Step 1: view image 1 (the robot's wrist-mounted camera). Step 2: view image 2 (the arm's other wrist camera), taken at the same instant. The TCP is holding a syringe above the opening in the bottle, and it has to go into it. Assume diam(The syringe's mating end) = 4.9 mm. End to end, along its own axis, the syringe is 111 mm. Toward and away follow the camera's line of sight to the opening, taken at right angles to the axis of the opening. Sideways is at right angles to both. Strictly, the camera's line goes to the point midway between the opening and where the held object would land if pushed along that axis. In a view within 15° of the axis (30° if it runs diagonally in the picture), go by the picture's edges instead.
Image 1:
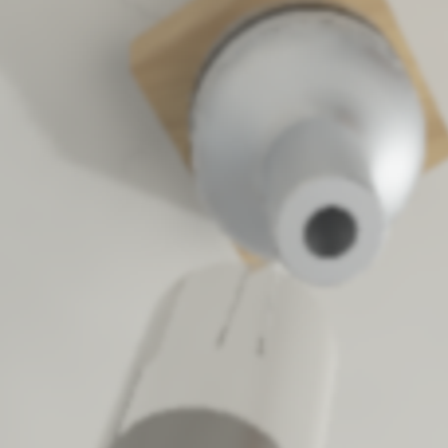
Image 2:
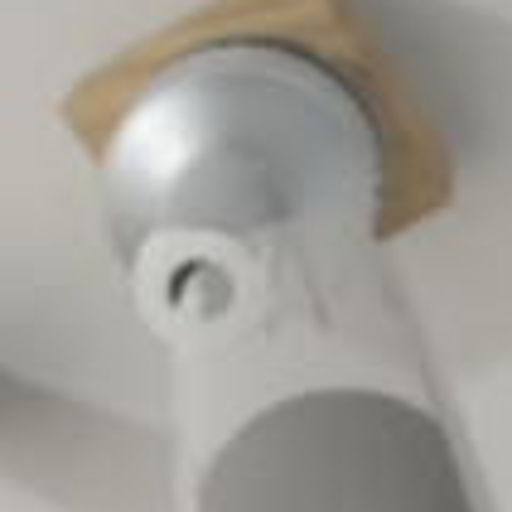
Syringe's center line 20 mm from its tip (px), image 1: (240, 347)

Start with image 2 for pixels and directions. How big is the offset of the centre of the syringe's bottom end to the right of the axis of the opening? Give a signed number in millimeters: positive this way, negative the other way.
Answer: 5.6

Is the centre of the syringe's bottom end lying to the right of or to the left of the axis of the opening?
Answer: Right
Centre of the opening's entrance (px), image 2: (200, 290)
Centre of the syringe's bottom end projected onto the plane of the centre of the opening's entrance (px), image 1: (260, 273)
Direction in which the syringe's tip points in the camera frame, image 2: [-0.16, -0.32, 0.93]
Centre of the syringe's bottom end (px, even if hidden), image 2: (281, 245)

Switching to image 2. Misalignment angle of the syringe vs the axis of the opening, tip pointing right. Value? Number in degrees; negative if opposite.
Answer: -9

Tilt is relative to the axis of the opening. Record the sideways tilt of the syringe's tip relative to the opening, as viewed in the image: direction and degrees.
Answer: Left, 9°
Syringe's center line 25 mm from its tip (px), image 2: (303, 352)
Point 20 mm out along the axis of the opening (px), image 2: (164, 376)
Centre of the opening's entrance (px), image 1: (330, 232)

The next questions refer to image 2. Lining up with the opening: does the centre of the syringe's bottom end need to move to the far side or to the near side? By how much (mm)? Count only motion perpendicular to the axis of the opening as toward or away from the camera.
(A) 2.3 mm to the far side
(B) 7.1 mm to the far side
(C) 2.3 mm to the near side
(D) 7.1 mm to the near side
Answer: B
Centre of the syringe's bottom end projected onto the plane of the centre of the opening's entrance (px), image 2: (282, 243)
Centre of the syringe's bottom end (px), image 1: (260, 275)
